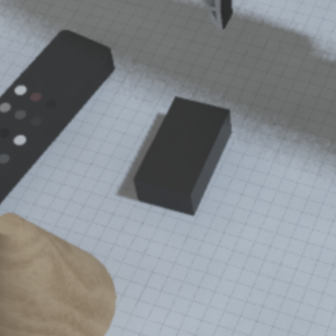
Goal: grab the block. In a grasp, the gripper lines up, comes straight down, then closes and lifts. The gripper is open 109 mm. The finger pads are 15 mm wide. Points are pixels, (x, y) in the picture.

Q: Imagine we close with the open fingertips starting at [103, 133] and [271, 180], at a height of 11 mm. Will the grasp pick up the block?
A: Yes
